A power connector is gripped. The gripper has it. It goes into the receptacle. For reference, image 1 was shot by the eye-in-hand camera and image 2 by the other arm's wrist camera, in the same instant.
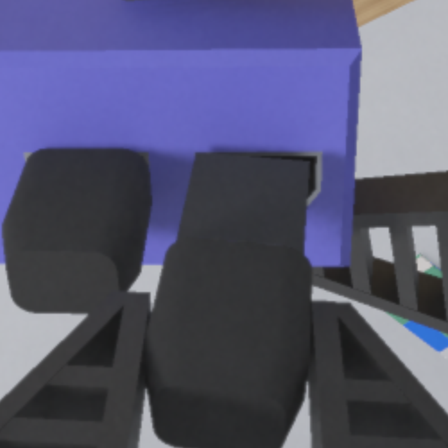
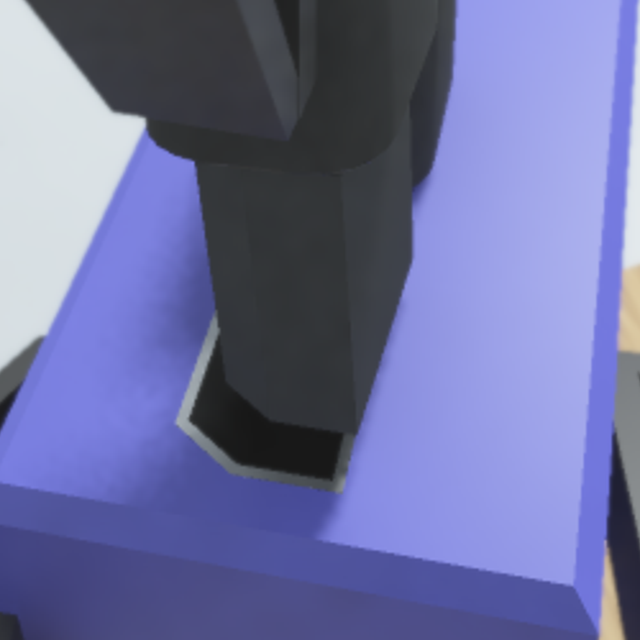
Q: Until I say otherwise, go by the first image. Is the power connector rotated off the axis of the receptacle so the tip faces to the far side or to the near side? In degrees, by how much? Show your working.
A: If it were straight, the power connector would be seen about 35° from end-on
It's seen about 39° from end-on
Its back end leans 39 - 35 = 4° to the far side, so its tip points to the near side
Final answer: near side, 4 degrees

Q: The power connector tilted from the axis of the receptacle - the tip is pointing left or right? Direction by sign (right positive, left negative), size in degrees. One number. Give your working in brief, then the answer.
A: Tip at (251, 180)
30 mm back along its center line: (225, 368)
If it were straight, that would be at (248, 358)
The difference has a component of 23.5 px left
At about 10.19 px/mm, that's 23.5 / 10.19 = 2.3 mm
Its back end leans asin(2.3 / 30) = 4° that way, so its tip points right
Final answer: 4

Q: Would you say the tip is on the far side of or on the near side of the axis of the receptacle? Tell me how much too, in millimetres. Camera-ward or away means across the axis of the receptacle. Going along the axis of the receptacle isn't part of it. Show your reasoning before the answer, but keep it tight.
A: The first image: tip at (251, 180), receptacle at (258, 183)
The second image: tip at (319, 333), receptacle at (285, 360)
Let g be the gap along the axis, d the offset away from the first image's camera, and s the offset to the right in the first image
s ≈ -0.9 mm
In the first image it looks -0.4 mm out along the axis: 0.58 g + 0.81 d = -0.4
In the second image it looks 2.0 mm across the axis (right is positive): -0.96 d - 0.29 s = 2.0
Solving: g = 1.8 mm, d = -1.8 mm
Final answer: near side, 1.8 mm

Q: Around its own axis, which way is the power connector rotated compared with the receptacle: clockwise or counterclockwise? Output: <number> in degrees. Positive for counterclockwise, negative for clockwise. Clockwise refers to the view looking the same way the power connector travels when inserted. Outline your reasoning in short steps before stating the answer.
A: Across its tip, its midline runs from (195, 175) to (307, 185)
Matched to the receptacle, that would run from (196, 177) to (307, 183)
So it's rolled about 3° clockwise
Final answer: -3

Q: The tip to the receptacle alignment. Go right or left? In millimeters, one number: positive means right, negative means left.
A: 0.9

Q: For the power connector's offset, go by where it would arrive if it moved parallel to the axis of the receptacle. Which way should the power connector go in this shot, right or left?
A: It should go right.
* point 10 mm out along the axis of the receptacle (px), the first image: (257, 232)
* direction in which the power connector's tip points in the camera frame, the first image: [0.13, -0.56, 0.82]
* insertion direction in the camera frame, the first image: [0.06, -0.51, 0.86]
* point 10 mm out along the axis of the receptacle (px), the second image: (277, 237)
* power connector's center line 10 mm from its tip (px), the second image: (308, 194)
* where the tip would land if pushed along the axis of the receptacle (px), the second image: (320, 354)
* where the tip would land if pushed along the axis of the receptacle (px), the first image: (251, 171)

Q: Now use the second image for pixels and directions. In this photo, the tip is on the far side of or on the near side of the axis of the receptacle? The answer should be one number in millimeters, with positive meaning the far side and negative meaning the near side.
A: 0.3
